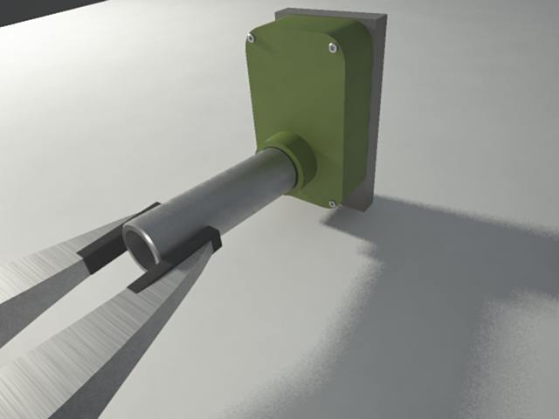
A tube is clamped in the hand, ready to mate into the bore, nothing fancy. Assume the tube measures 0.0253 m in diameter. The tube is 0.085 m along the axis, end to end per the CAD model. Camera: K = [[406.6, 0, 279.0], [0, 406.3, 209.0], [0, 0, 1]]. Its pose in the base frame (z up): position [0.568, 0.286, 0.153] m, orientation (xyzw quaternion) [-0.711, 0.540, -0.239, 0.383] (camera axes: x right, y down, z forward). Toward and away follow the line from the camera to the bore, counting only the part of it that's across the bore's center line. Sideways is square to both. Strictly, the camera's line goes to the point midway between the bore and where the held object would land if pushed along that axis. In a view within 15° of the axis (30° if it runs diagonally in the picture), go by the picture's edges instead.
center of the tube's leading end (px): (276, 170)
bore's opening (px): (278, 169)
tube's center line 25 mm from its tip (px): (244, 189)
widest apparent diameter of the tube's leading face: 48 px
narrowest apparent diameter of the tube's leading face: 32 px
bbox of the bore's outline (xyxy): [258, 146, 298, 190]
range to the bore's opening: 21.7 cm
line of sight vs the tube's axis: 47°
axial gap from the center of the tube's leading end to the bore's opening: 1 mm
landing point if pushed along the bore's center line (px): (278, 169)

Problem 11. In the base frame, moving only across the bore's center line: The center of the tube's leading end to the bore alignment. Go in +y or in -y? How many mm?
0 mm

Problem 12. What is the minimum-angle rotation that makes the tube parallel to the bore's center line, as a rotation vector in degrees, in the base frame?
[-1, -4, 2]

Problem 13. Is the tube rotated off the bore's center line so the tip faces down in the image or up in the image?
down

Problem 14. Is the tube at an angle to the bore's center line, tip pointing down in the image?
yes

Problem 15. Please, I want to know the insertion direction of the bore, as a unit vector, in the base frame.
[0.95, -0.33, 0.00]
